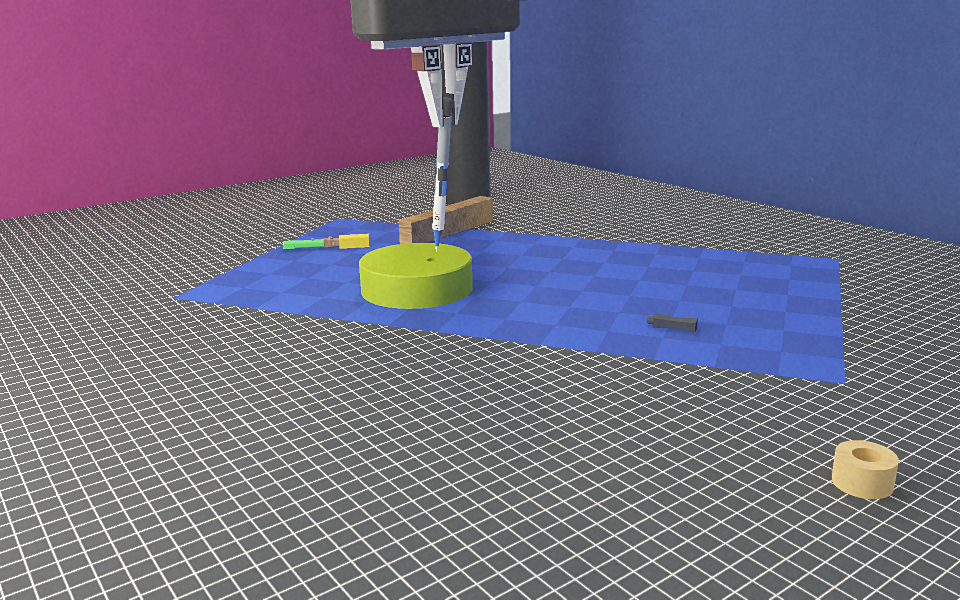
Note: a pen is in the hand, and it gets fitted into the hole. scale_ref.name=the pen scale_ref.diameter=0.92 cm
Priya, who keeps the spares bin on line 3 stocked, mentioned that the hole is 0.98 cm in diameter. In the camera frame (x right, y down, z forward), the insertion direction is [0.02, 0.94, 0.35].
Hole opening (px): (432, 259)
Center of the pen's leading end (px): (436, 251)
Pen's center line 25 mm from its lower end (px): (438, 223)
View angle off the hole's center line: 73 degrees
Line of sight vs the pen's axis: 64 degrees
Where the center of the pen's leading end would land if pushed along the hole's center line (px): (437, 260)
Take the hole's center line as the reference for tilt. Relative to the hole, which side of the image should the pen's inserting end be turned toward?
Right
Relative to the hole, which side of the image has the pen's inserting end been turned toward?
Left
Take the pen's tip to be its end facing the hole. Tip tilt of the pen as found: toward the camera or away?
As found, the tip is tilted 9° away from the camera.
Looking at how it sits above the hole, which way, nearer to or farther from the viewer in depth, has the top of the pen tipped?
Toward the viewer
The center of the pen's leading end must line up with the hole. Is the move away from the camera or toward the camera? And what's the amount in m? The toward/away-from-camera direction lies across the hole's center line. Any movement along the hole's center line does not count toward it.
Hard to tell from this view: somewhere between 0.0060 m toward and 0.0060 m away. A closer look or another angle would help.
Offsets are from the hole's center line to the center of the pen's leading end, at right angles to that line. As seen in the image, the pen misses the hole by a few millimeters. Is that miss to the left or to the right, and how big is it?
To the right, 3.4 mm
